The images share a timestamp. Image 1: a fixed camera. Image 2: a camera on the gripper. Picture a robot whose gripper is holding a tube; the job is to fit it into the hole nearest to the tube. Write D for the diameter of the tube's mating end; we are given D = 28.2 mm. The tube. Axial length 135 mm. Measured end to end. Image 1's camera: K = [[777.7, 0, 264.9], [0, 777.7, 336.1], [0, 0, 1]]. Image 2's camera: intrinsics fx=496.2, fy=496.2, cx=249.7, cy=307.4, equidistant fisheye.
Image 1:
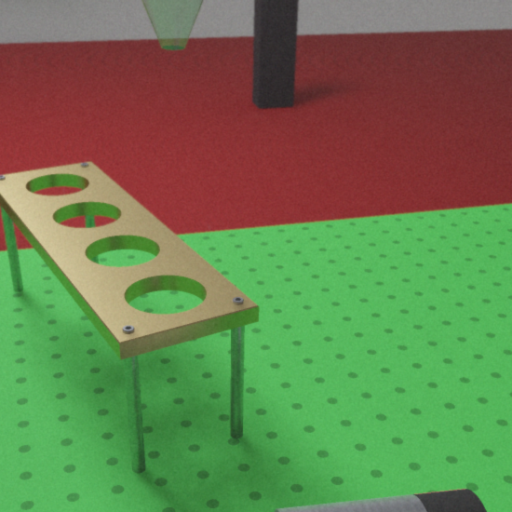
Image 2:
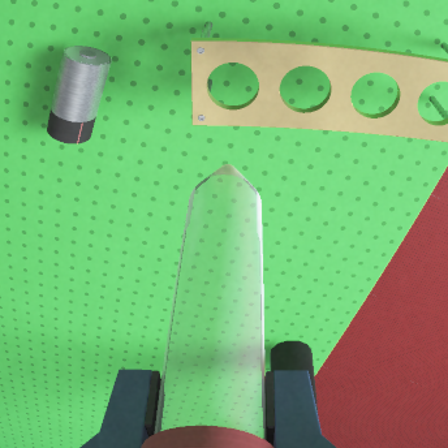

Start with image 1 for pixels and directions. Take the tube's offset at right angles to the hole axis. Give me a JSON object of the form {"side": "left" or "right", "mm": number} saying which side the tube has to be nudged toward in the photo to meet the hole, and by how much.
{"side": "left", "mm": 5.6}
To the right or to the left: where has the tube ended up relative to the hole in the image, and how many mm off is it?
To the right, 5.6 mm
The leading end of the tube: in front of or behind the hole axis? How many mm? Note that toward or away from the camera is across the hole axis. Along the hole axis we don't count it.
2.9 mm behind
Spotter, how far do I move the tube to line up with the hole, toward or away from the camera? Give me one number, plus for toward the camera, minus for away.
+2.9 mm
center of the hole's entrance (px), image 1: (165, 293)
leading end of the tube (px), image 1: (173, 47)
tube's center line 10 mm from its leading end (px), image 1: (172, 12)
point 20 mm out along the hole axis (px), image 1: (163, 243)
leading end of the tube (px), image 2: (227, 171)
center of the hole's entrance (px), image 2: (232, 86)
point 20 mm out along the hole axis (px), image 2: (231, 99)
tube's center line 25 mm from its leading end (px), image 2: (225, 204)
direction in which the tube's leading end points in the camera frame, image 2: [0.00, -0.74, 0.68]
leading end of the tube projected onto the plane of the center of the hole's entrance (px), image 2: (233, 96)
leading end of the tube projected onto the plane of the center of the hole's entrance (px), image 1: (181, 289)
